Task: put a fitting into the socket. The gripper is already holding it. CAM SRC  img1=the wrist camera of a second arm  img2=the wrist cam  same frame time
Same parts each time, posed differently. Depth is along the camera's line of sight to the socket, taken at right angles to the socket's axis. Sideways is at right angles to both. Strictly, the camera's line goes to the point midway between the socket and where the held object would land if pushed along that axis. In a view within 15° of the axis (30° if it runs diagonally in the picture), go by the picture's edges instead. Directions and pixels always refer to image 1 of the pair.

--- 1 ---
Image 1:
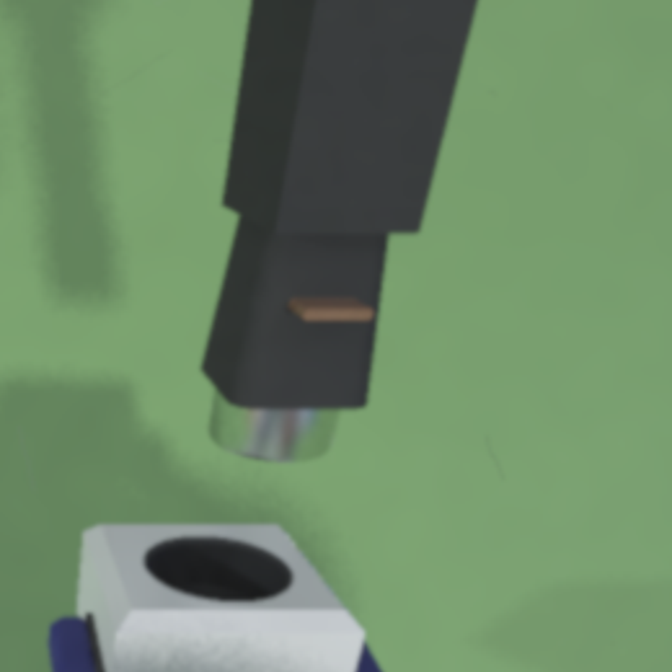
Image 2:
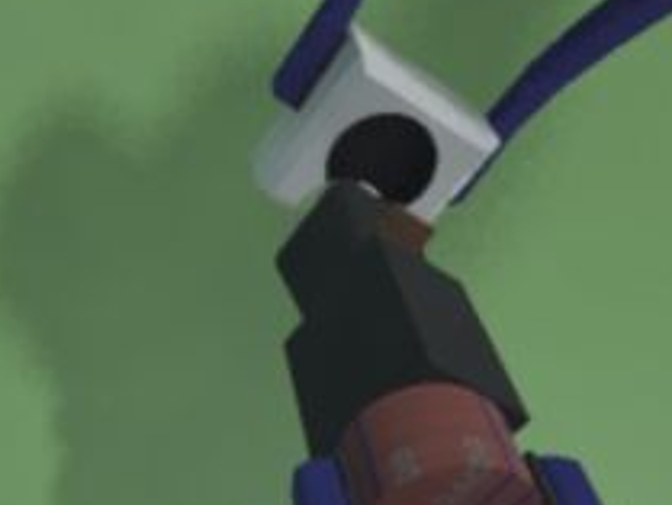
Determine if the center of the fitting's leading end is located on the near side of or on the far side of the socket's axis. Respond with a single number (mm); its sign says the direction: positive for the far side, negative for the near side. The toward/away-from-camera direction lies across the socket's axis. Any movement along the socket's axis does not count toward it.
9.0
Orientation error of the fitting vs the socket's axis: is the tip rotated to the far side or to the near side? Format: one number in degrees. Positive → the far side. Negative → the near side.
2

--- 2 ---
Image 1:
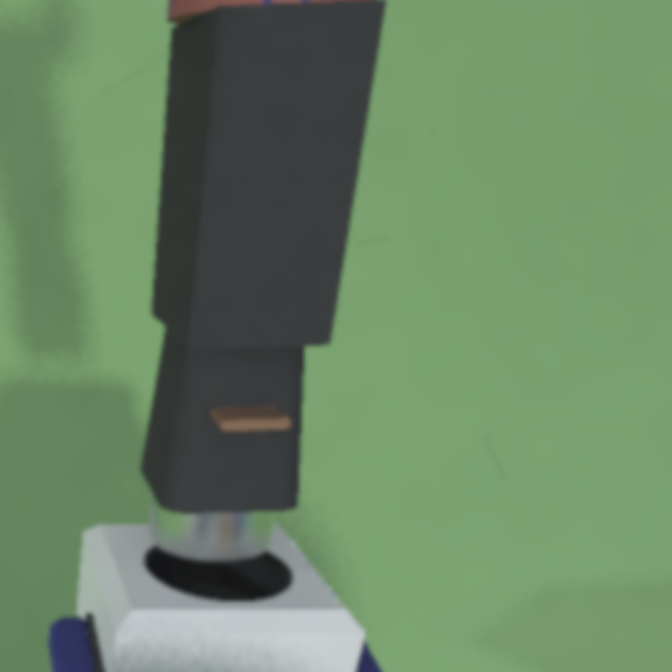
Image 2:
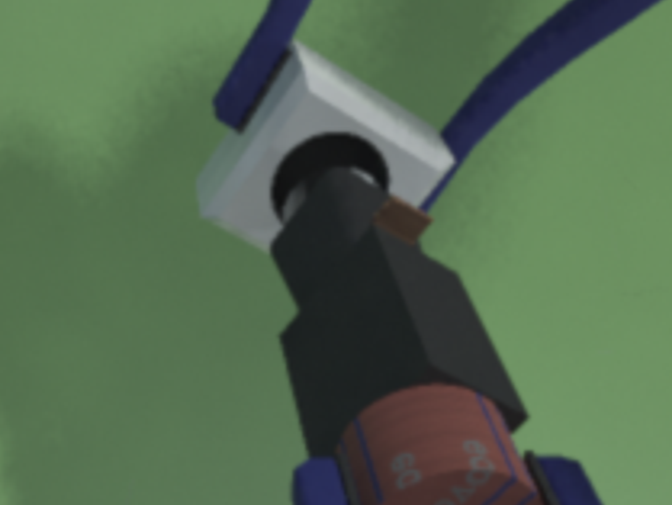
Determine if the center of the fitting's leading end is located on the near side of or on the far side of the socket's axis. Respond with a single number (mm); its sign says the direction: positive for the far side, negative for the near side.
1.3
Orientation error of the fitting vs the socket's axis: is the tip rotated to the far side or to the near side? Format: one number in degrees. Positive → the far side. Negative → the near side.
-1

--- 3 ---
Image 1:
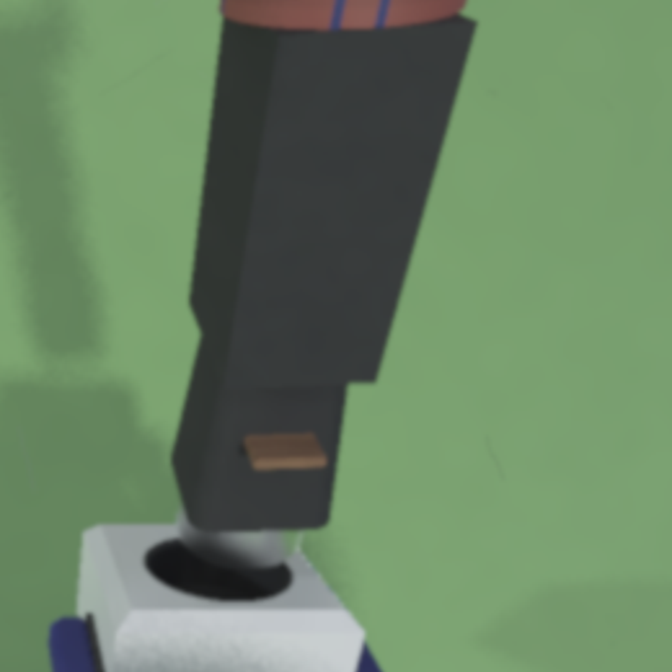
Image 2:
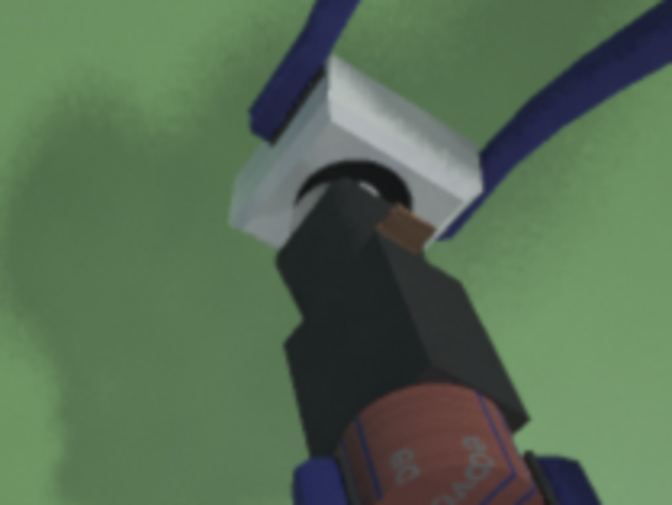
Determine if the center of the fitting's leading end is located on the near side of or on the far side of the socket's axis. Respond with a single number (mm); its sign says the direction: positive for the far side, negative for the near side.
1.6
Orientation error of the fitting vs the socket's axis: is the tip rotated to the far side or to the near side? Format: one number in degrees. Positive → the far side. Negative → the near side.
13

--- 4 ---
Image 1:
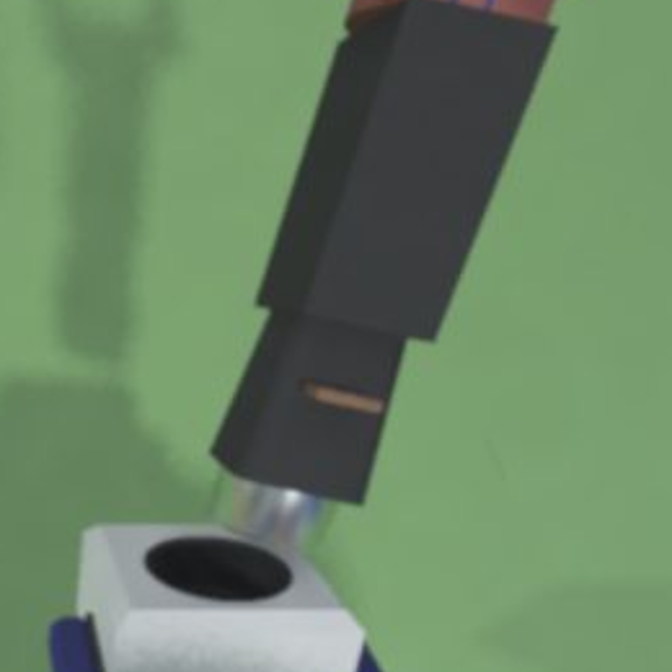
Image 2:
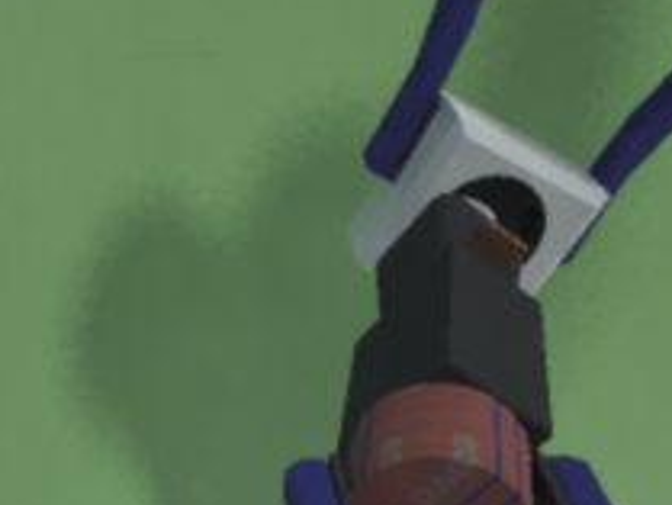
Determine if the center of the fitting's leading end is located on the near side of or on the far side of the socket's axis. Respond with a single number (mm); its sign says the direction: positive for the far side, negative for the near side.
5.2
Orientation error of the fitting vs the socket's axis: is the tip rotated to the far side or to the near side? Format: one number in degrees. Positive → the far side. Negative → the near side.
-12
